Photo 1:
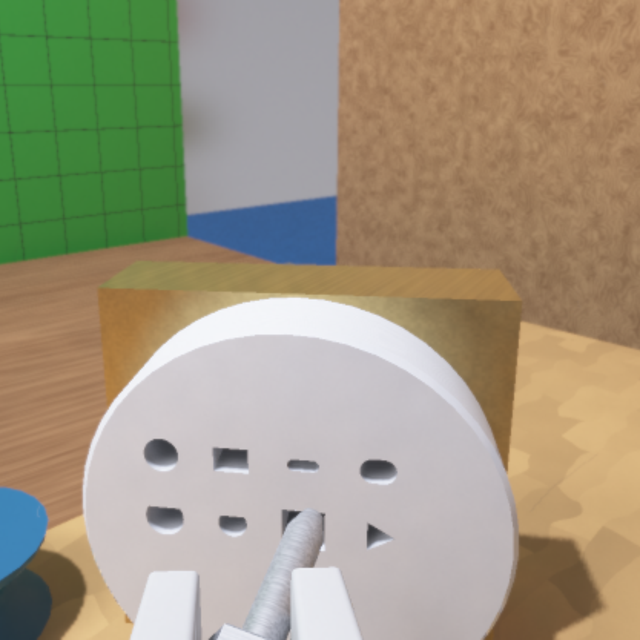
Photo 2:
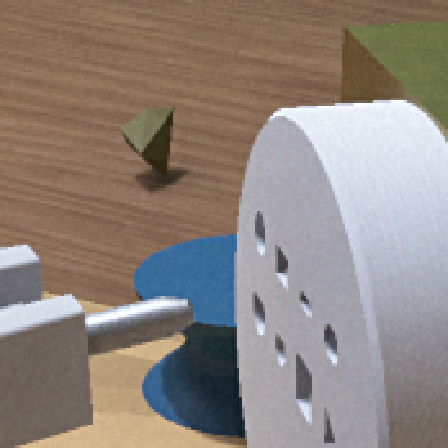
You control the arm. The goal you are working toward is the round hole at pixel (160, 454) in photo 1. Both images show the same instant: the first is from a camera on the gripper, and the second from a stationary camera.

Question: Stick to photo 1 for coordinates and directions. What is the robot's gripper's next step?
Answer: Swing the held peg's tail end 7° right and 20° towards the camera, pivoting on its leading end. Shift the held peg 31.3 mm left and 14.0 mm away from the camera. Then push it straight in.

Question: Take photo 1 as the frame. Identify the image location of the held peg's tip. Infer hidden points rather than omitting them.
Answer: (312, 516)

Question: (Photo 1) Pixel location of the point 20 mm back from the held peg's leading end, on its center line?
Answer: (269, 620)

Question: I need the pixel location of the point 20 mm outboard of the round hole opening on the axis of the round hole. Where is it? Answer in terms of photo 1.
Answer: (126, 511)

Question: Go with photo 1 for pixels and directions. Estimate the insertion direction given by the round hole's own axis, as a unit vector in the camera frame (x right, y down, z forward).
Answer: [0.17, -0.25, 0.95]

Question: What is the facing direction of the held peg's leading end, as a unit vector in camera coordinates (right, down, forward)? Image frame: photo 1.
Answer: [0.39, -0.49, 0.78]

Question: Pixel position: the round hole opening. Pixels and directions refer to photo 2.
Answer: (260, 232)

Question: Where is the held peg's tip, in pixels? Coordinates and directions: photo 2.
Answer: (191, 311)

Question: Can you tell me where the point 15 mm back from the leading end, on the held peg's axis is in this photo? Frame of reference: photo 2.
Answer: (100, 332)

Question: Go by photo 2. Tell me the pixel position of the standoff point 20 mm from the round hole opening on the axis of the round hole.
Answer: (148, 242)

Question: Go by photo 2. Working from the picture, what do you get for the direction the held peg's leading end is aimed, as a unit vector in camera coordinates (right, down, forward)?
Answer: [0.97, -0.24, -0.10]

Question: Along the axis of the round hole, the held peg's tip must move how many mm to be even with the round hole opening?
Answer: 19.7 mm

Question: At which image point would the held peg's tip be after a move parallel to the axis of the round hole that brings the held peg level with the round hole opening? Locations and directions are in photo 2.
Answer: (312, 299)

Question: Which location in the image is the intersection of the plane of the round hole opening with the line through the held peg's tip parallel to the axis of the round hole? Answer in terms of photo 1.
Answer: (321, 456)

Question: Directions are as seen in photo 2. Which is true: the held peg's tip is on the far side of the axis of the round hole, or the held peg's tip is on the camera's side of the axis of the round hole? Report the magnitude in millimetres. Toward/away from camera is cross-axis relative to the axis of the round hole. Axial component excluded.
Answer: camera's side, 32.2 mm

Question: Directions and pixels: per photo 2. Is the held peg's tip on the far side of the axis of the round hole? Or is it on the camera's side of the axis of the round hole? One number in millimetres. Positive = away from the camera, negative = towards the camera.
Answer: -32.2
